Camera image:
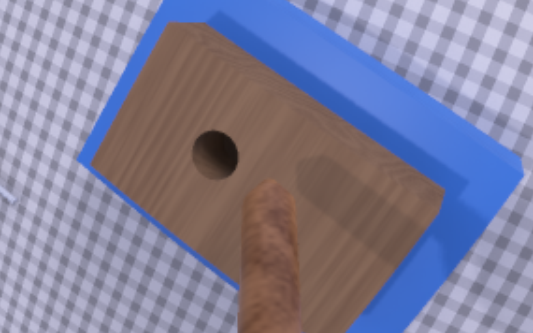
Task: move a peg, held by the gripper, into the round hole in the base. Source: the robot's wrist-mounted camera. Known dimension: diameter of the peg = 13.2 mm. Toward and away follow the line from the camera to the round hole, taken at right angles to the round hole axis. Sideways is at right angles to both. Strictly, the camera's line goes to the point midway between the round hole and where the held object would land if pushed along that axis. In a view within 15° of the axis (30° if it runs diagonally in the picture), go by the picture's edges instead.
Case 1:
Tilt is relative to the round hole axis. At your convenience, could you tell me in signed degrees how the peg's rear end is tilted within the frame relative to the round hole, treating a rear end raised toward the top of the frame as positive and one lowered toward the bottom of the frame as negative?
-32°
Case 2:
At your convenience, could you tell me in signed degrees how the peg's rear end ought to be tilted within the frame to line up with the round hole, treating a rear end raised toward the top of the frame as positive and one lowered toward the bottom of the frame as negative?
+32°
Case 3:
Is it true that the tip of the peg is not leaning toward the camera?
Yes
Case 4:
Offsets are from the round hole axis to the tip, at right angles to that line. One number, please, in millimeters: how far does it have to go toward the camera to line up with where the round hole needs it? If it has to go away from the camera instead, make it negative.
-17.7 mm
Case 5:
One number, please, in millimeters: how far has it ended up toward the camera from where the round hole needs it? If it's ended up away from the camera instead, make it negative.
+17.7 mm
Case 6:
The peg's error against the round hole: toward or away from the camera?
Toward
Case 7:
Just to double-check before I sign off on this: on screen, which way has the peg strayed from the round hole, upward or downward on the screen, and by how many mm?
Downward, 14.3 mm
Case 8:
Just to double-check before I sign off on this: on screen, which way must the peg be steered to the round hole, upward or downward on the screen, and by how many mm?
Upward, 14.3 mm
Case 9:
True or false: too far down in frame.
True
